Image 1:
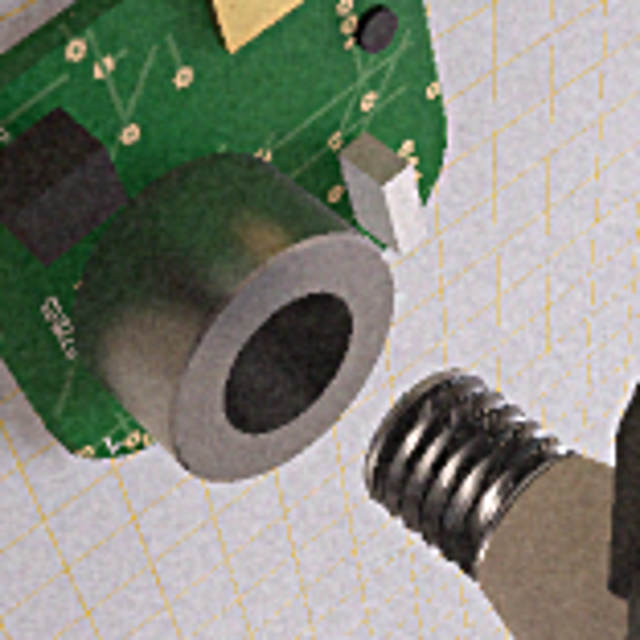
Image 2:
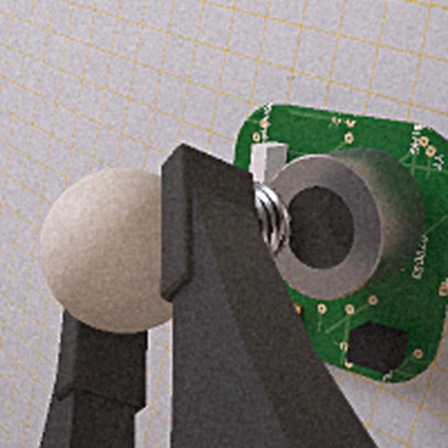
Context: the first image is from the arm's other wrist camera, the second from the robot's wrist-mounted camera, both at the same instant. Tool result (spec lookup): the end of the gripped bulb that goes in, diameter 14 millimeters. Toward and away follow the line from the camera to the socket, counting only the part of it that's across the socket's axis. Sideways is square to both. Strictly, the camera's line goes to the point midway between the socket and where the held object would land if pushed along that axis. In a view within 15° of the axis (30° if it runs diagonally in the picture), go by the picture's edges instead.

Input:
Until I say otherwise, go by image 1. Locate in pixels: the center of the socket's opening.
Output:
(289, 364)
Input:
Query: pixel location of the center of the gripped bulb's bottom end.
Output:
(418, 432)
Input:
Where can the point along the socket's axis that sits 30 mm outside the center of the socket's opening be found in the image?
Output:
(538, 572)
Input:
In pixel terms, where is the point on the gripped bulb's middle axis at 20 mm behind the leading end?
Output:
(593, 569)
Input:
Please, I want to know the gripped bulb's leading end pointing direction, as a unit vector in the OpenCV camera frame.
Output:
[-0.75, -0.48, 0.46]
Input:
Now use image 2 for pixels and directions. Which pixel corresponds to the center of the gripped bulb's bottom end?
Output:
(258, 221)
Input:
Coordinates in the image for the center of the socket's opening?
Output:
(318, 228)
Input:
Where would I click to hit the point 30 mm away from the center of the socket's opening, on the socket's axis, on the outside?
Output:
(199, 258)
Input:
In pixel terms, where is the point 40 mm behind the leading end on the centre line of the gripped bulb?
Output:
(59, 262)
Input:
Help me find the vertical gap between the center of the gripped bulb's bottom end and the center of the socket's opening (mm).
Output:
12 mm
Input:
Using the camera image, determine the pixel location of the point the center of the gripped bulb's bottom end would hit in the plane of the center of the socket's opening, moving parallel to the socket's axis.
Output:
(303, 211)
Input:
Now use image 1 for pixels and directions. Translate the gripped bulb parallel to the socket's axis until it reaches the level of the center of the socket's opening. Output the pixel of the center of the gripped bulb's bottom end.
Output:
(324, 354)
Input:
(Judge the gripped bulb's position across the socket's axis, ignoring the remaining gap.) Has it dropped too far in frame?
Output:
No
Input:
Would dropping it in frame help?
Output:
Yes
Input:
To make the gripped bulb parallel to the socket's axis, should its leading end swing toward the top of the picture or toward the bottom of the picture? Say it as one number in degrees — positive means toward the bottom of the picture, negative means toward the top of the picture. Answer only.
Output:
-1
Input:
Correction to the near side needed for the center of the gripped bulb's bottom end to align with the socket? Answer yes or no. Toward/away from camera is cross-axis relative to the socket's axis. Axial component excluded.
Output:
yes
